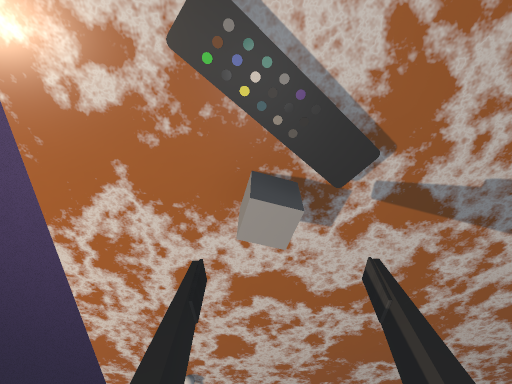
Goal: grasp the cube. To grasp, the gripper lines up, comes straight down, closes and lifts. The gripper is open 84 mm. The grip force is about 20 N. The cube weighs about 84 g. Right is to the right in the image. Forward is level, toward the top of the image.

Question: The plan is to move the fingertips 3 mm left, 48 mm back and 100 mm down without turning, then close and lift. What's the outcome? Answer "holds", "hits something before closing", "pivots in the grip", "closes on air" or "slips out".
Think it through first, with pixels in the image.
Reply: Open fingertips: (226, 220) and (313, 219)
Their height above the table: 17 mm
Way in: clear.
The fingers overlap it by 28 mm from their tips.
Width at the pads: 48 mm
Once gripped, the pads press on it about 5° from head-on.
Weight: about 84 g
Center of mass: (268, 209), 17 mm horizontally from the middle of where it's gripped
The pads can hold that.
Answer: holds
